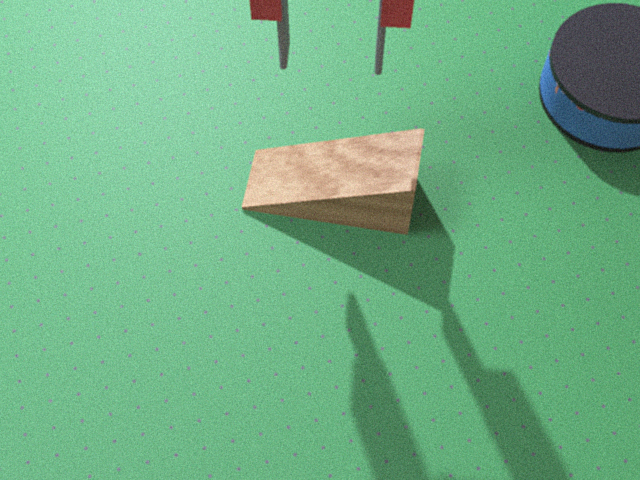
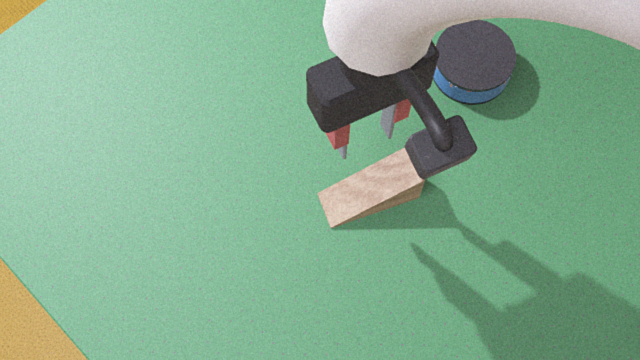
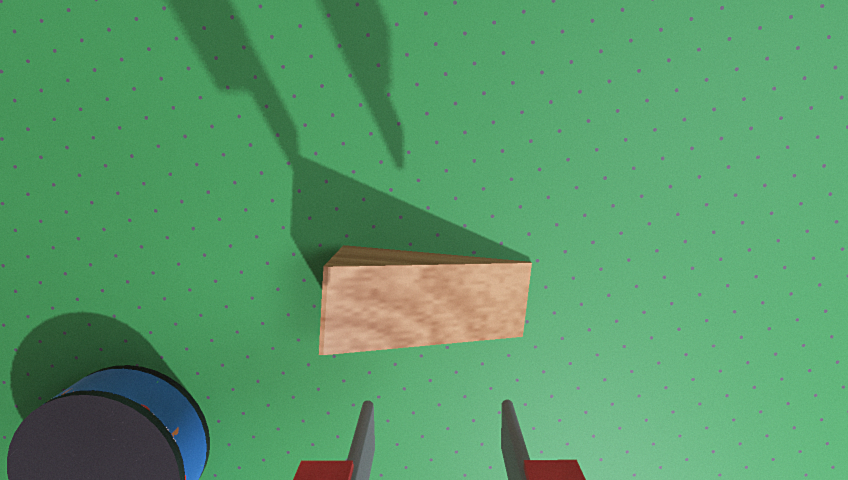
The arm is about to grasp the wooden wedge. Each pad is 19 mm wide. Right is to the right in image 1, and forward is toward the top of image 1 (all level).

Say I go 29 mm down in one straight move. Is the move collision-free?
Yes.
